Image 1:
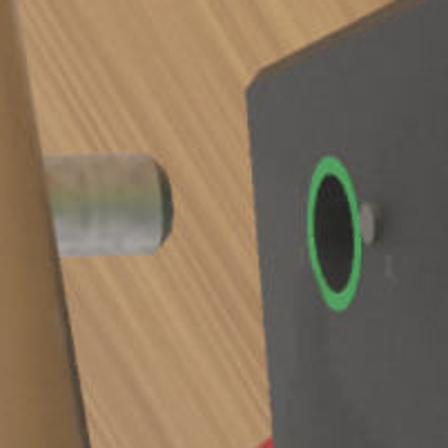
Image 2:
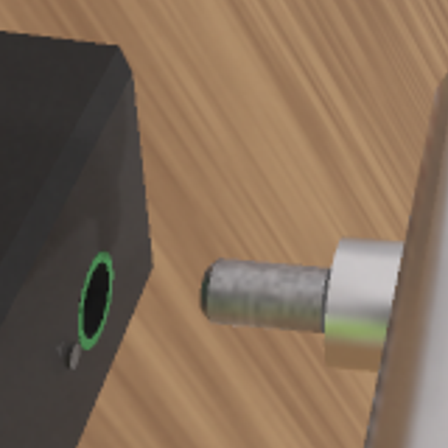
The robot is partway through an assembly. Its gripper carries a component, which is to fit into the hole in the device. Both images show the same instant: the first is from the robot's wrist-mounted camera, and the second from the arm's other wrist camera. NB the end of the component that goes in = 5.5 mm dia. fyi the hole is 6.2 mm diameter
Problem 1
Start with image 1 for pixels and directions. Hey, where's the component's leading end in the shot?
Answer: (163, 202)
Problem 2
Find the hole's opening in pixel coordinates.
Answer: (334, 233)
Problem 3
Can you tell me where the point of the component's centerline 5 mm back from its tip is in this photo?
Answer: (72, 205)
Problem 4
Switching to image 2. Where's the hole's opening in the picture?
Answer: (95, 300)
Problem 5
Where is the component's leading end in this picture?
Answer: (206, 289)
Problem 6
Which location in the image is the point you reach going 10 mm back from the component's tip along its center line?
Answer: (324, 300)
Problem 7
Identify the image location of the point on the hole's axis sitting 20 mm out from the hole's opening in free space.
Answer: (342, 330)
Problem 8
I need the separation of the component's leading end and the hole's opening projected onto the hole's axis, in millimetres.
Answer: 7.7
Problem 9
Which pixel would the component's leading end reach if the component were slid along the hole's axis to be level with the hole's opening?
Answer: (115, 278)
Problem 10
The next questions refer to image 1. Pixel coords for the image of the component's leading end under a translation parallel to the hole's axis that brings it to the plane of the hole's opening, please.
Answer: (303, 202)
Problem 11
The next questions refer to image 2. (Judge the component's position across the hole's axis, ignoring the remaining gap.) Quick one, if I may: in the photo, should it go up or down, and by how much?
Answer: Down, 1.9 mm
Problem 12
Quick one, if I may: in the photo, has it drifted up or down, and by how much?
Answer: Up, 1.9 mm
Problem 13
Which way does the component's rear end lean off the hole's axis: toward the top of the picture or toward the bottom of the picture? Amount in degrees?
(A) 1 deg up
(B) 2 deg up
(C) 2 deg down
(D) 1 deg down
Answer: B
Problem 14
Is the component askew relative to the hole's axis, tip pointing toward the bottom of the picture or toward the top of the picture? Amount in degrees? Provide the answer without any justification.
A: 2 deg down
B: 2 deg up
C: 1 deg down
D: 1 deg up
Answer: A
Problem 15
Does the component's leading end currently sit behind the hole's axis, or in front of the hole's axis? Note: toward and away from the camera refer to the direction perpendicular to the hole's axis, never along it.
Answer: behind
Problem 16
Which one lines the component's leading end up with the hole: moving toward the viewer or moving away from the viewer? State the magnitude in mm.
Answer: 4.4 mm toward
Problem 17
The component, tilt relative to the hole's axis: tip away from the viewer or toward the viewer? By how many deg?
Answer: 1 deg away
